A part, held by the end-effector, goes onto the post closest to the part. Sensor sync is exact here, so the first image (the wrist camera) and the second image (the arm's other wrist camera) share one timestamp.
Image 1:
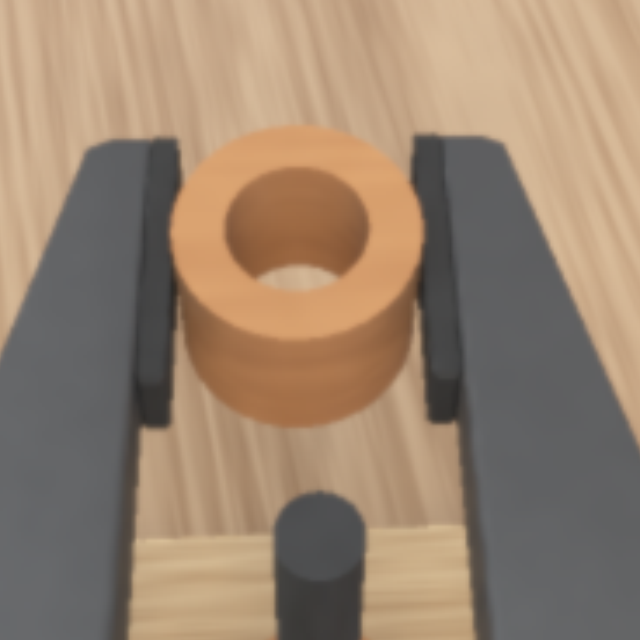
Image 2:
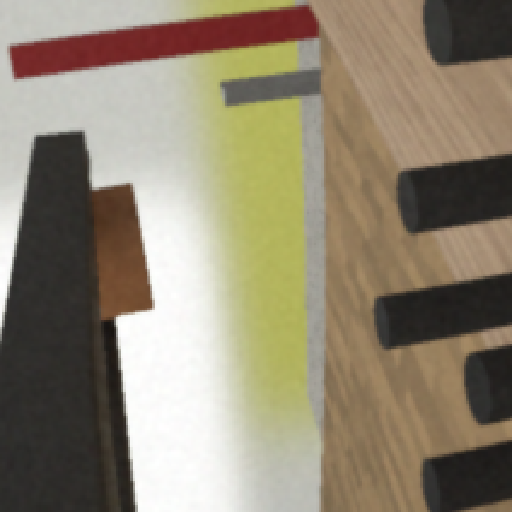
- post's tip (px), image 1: (319, 535)
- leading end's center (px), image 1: (298, 323)
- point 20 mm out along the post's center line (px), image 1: (320, 443)
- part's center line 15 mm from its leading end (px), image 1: (297, 229)
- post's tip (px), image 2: (406, 202)
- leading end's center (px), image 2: (143, 246)
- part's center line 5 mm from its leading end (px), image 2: (110, 252)
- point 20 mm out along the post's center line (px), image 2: (279, 222)
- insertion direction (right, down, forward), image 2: [0.99, -0.14, -0.04]
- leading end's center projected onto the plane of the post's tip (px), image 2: (404, 207)
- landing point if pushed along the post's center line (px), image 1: (301, 530)

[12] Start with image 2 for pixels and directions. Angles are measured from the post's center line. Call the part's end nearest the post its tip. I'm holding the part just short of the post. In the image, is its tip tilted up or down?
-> Up

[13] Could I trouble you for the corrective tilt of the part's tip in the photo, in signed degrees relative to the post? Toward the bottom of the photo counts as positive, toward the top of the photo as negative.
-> +2°

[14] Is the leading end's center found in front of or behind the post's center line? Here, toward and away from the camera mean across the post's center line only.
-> behind

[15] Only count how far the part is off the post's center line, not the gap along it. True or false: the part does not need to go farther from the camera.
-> True

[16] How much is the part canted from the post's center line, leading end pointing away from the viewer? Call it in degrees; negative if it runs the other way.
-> 2

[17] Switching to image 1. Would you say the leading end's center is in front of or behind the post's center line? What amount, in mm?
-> behind, 1 mm

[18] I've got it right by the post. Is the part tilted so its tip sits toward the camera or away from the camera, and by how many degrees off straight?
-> Tip away from the camera, 3°

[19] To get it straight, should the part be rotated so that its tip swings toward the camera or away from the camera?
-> Toward the camera
